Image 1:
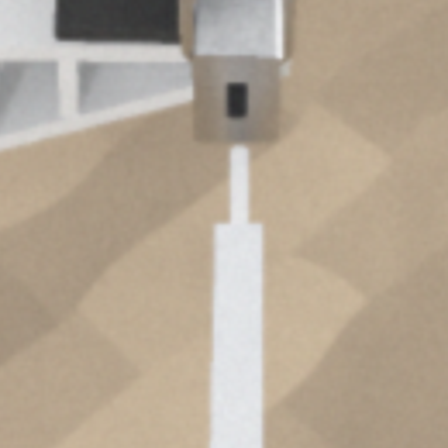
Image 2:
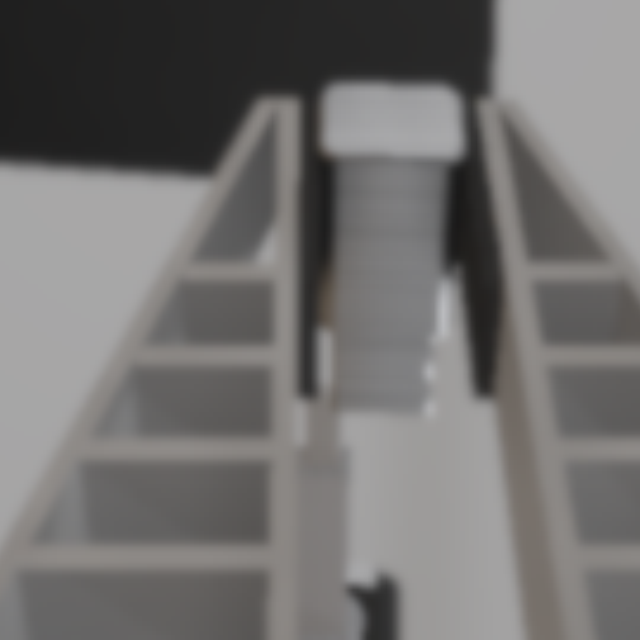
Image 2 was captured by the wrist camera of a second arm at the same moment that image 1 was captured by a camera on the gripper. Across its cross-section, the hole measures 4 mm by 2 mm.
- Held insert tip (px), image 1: [239, 161]
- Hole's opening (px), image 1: [236, 100]
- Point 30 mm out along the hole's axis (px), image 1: [233, 369]
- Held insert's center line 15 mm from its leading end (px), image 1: [238, 287]
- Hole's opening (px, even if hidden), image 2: [380, 383]
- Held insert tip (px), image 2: [324, 389]
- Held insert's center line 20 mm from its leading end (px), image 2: [322, 520]
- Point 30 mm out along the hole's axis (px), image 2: [372, 576]
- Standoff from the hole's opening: 1.5 mm
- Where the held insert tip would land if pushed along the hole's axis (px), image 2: [324, 378]
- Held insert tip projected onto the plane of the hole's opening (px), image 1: [239, 149]

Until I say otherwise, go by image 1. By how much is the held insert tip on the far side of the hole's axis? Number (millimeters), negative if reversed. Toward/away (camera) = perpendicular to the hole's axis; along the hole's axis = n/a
5.6

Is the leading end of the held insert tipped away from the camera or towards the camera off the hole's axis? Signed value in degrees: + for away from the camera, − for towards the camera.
0
